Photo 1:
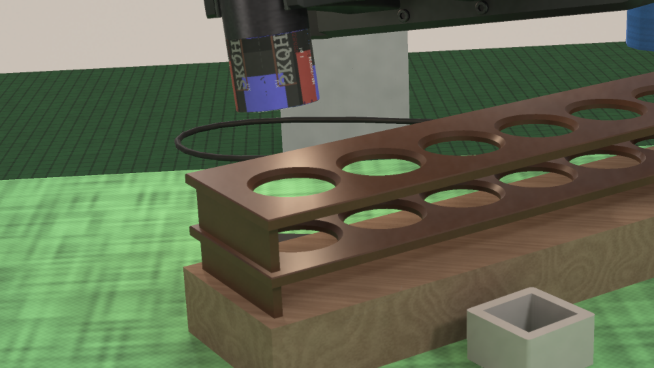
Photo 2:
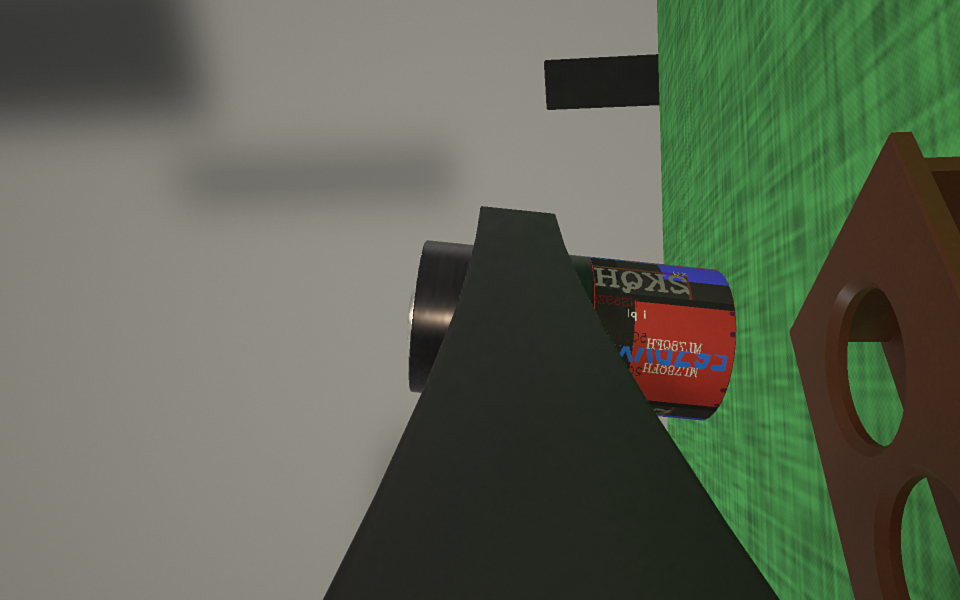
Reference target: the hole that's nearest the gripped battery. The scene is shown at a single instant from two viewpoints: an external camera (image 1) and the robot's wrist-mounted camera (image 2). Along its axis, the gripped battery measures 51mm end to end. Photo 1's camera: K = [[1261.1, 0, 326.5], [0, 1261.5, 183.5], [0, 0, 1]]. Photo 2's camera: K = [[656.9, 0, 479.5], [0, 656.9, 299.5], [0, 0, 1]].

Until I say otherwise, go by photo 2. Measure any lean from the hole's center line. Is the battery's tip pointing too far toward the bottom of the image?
Yes
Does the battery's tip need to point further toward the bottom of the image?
No
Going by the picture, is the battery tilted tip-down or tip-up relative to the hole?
tip-down
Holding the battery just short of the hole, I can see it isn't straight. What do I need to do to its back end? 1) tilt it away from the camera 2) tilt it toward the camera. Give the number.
1
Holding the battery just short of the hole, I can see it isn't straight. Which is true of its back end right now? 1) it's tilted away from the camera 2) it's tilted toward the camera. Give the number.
2
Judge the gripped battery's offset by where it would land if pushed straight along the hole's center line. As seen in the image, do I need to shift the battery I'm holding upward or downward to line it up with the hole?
downward
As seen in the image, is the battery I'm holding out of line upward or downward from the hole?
upward
